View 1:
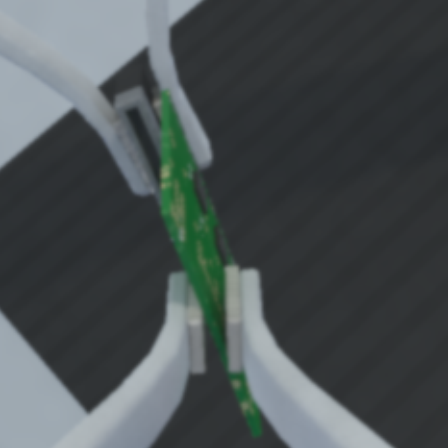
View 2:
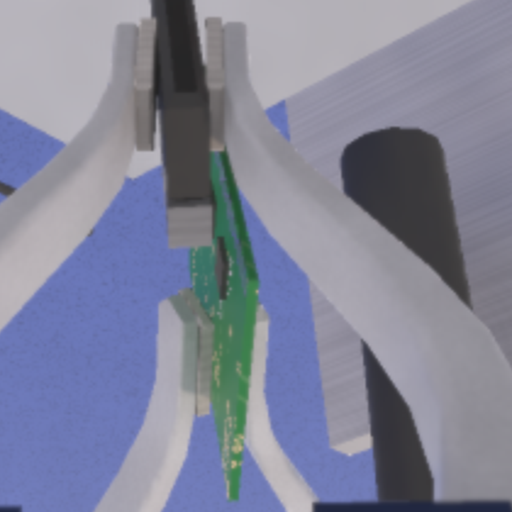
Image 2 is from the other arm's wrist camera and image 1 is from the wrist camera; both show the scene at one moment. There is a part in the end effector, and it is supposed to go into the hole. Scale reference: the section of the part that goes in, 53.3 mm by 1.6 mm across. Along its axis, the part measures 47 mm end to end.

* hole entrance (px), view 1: [179, 217]
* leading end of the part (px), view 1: [205, 196]
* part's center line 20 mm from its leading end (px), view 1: [209, 248]
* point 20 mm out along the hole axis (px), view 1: [183, 261]
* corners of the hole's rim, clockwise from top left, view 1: [124, 110], [137, 105], [229, 312], [218, 316]
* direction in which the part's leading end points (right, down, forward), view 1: [-0.04, -0.55, 0.83]
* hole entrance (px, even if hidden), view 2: [178, 136]
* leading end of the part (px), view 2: [226, 160]
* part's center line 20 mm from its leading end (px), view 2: [219, 256]
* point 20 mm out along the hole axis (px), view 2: [180, 240]
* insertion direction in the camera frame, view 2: [-0.01, -0.90, -0.43]
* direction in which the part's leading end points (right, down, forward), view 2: [0.05, -0.86, -0.51]
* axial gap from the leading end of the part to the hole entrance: 2.6 mm
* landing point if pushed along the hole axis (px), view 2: [226, 146]
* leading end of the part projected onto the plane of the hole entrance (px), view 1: [205, 191]
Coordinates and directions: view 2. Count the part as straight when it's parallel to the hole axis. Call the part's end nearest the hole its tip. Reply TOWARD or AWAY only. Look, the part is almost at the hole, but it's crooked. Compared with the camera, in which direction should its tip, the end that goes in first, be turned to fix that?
AWAY
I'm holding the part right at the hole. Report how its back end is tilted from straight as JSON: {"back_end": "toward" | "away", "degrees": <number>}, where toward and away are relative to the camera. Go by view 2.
{"back_end": "away", "degrees": 5}
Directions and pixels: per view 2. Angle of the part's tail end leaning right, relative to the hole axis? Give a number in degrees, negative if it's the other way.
-4
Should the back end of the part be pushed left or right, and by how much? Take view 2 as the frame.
Right, 4°
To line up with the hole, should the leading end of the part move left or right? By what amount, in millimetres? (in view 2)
7.5 mm left
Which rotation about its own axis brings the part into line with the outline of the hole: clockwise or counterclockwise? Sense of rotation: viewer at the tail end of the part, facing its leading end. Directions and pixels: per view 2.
counterclockwise
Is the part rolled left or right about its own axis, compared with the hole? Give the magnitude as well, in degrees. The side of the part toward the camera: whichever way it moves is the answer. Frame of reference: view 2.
3° right
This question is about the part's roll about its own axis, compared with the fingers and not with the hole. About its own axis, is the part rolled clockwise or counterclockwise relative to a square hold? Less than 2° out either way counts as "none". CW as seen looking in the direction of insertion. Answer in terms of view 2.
counterclockwise
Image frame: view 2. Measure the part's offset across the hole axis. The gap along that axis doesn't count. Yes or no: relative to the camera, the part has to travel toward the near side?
No
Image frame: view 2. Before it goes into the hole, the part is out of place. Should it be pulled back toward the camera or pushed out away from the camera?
Pushed out
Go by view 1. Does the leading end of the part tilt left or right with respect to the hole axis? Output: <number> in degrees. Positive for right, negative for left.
2
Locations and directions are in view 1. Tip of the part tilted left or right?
Right
